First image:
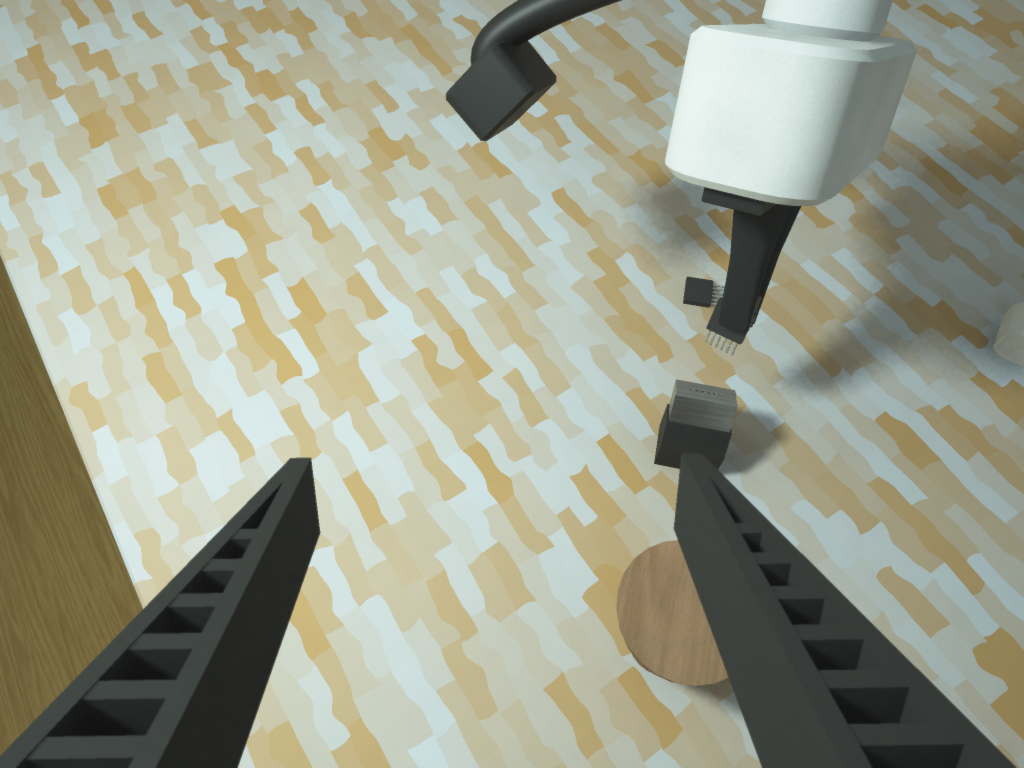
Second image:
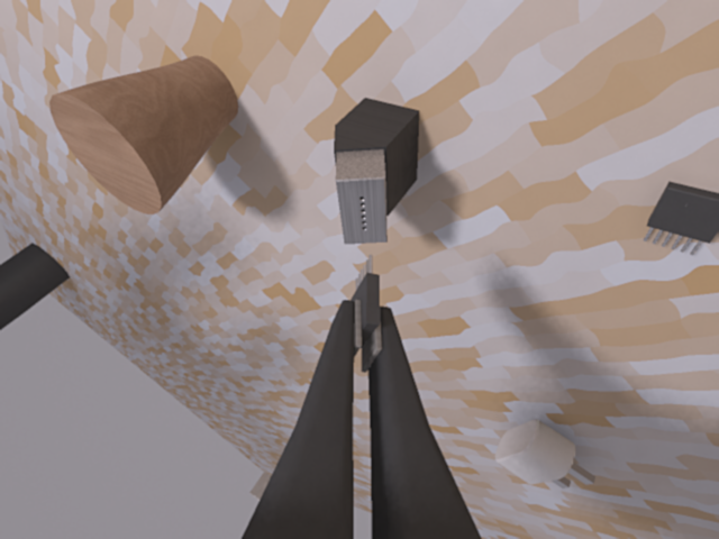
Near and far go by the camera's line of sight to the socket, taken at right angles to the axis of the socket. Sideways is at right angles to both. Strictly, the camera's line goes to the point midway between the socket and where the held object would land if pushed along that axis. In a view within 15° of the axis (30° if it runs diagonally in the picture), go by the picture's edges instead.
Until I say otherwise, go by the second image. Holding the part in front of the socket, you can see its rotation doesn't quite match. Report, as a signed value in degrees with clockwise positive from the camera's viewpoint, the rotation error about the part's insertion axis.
+21 degrees

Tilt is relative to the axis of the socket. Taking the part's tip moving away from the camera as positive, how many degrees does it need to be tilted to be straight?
8°

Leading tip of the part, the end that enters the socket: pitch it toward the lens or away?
Away

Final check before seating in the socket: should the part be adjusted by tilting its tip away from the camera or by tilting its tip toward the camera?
It should be adjusted by tilting its tip 8° away from the camera.
